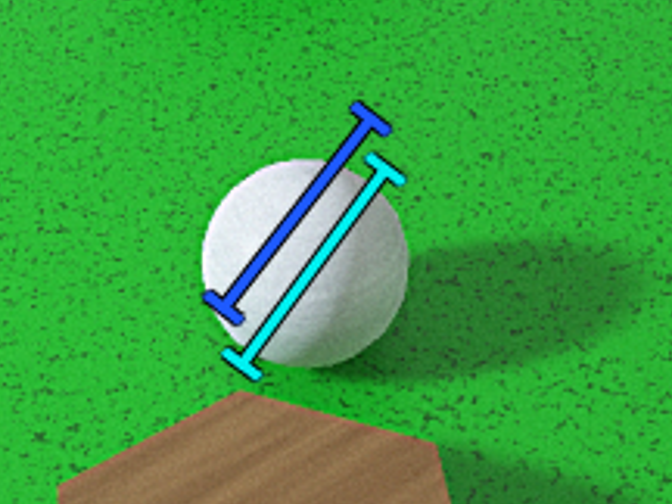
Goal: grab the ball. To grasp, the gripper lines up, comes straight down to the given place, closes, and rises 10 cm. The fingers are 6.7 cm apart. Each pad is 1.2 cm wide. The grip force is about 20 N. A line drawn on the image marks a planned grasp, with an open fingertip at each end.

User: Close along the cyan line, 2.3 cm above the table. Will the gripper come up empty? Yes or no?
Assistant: No
